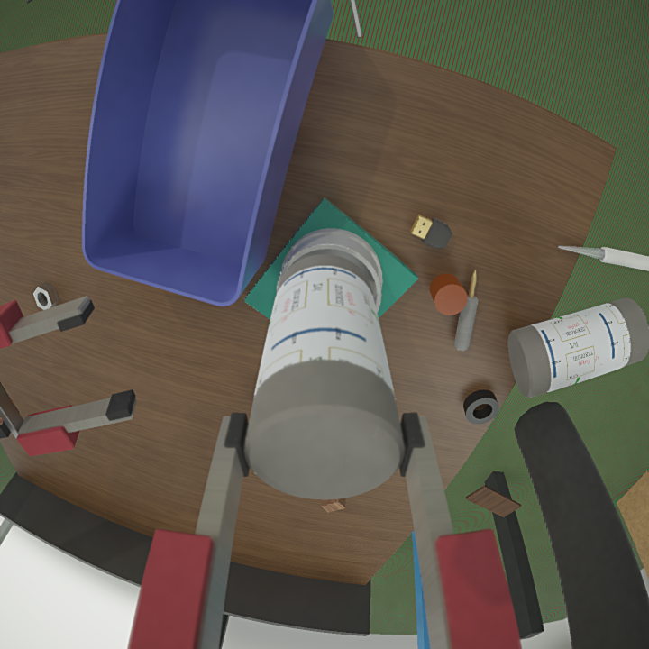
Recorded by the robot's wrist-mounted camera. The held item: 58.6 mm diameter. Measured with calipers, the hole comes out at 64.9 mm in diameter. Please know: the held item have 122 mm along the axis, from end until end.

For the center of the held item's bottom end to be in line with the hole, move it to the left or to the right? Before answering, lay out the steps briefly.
Leading end at [324, 296], hole at [328, 295]
Gap along the axis ≈ 17.4 mm
Pushed straight in, it lands at [326, 285]
Its miss has a component of 3.6 px to the left
Scale that way ≈ 1.5 px/mm
Offset = 3.6 / 1.5 = 2.4 mm
Answer: right
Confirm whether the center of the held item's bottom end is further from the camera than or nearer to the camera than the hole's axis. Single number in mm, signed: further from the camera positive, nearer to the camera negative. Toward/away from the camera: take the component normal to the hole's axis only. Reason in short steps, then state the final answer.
Leading end at [324, 296], hole at [328, 295]
Gap along the axis ≈ 17.4 mm
Pushed straight in, it lands at [326, 285]
Its miss has a component of 9.0 px nearer to the camera
Scale that way ≈ 1.37 px/mm
Offset = 9.0 / 1.37 = 6.6 mm
Answer: -6.6
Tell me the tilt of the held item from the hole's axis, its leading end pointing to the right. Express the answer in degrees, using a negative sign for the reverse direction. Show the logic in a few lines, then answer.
Leading end at [324, 296]
50 mm back along its center line: [324, 345]
If it were straight, that would be at [315, 338]
The difference has a component of 9.7 px to the right
At about 1.99 px/mm, that's 9.7 / 1.99 = 4.9 mm
Its tail end leans asin(4.9 / 50) = 6° that way, so its leading end points to the left
Answer: -6
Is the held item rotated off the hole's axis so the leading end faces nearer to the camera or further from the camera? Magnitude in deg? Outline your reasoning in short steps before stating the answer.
If it were straight, the held item would be seen about 25° from end-on
It's seen about 29° from end-on
Its tail end leans 29 - 25 = 4° further from the camera, so its leading end points nearer to the camera
Answer: nearer, 4°
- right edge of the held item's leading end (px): [367, 302]
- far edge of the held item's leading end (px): [317, 332]
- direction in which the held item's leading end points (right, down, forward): [0.00, -0.55, 0.83]
